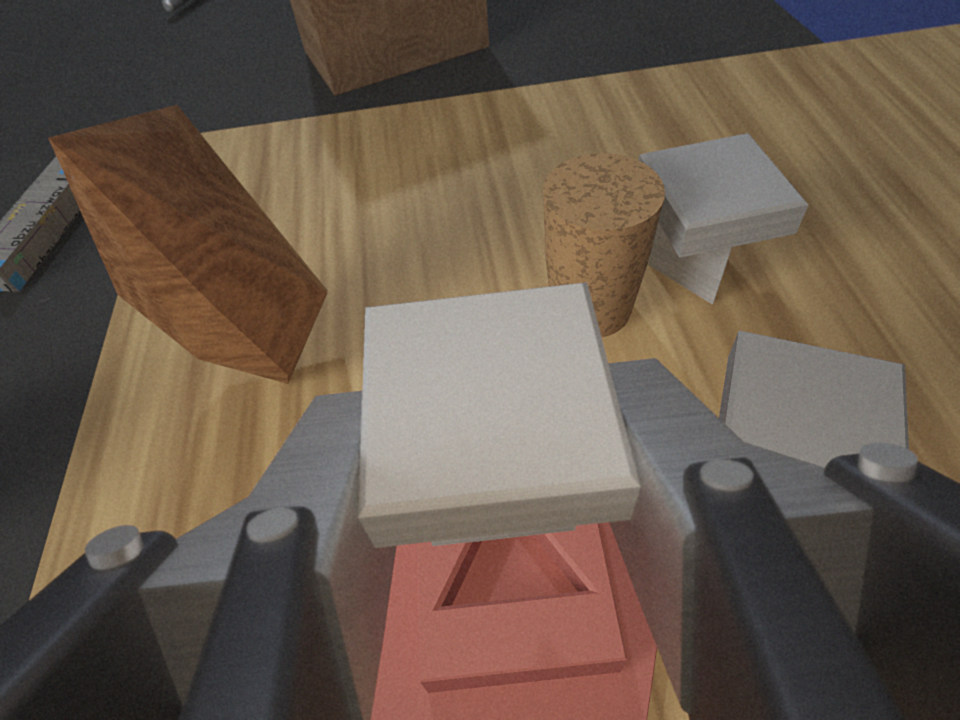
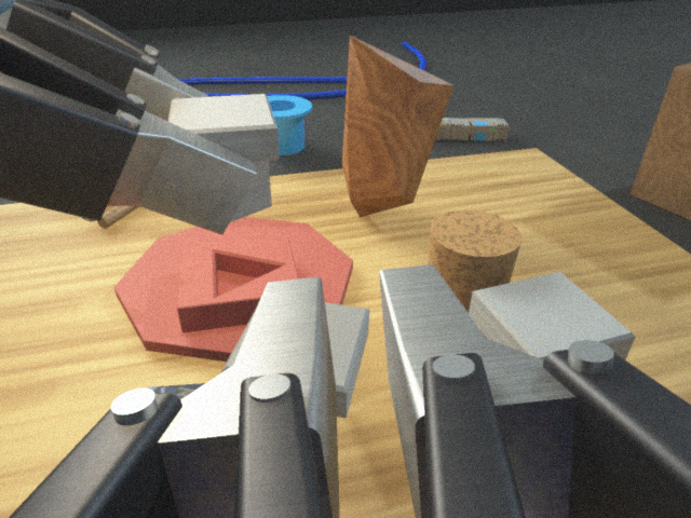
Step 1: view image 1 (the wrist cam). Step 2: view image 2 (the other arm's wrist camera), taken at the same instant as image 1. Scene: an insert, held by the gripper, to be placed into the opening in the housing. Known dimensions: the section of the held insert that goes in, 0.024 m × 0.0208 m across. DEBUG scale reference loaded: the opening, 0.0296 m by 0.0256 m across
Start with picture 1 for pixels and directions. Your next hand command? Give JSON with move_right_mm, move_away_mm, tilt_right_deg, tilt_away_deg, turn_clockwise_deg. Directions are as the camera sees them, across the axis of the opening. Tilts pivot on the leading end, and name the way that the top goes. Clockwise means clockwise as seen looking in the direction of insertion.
{"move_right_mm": 0.9, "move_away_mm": -0.7, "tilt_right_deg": 0, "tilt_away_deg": 0, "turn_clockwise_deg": 0}

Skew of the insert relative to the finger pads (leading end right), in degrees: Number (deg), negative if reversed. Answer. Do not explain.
0
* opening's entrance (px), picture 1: (510, 554)
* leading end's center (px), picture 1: (499, 499)
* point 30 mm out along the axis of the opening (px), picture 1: (504, 491)
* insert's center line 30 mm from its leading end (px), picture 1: (488, 406)
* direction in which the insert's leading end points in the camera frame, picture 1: [0.07, 0.60, 0.80]
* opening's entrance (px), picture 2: (238, 269)
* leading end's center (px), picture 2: (233, 210)
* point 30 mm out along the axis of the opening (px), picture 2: (229, 199)
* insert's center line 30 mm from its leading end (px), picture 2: (223, 128)
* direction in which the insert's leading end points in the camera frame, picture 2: [-0.01, 0.83, 0.56]
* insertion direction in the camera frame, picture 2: [-0.01, 0.83, 0.56]
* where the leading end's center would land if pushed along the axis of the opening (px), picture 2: (240, 267)
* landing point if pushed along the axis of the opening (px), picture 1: (505, 551)
